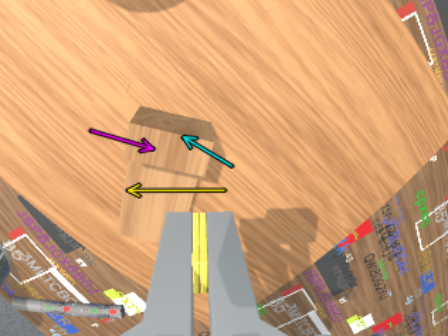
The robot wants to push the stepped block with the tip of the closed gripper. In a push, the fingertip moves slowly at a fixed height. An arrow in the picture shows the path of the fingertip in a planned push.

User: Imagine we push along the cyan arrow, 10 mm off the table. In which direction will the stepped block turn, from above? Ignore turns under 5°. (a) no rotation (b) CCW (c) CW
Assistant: b

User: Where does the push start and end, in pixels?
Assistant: From (231, 166) to (183, 137)
